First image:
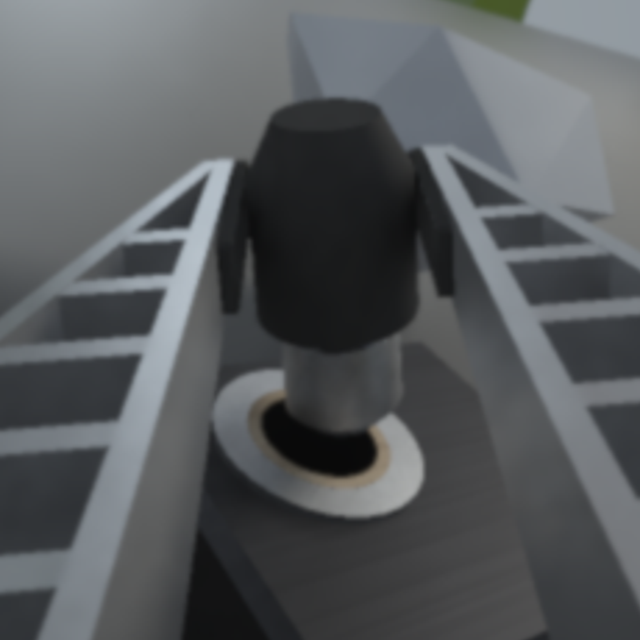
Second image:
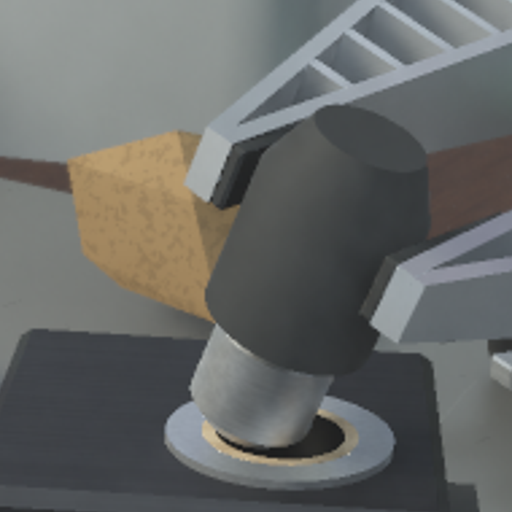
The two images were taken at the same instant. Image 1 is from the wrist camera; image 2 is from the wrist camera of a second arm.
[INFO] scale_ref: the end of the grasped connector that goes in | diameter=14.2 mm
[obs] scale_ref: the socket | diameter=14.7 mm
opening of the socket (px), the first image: [319, 435]
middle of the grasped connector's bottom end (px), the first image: [344, 409]
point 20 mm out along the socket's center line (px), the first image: [371, 285]
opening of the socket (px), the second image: [280, 432]
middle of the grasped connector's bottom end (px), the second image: [243, 419]
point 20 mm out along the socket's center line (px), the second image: [291, 265]
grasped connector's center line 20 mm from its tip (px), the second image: [308, 276]
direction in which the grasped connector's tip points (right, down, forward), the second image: [-0.37, 0.79, 0.49]
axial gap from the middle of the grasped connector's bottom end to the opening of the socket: 1.9 mm
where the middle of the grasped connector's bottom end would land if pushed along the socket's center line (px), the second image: [242, 435]
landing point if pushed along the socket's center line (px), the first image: [339, 422]
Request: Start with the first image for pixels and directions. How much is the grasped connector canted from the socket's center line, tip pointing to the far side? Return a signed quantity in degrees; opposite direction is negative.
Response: 6
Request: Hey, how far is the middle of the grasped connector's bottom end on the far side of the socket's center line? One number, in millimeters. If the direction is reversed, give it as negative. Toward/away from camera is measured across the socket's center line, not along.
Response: 4.0
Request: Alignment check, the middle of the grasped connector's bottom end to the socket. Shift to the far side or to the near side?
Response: near side
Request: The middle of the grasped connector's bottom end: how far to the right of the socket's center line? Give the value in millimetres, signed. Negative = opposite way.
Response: 1.8
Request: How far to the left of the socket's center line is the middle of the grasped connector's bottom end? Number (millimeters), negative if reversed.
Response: -1.8
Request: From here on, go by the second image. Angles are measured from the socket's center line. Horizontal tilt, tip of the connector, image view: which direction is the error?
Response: Left
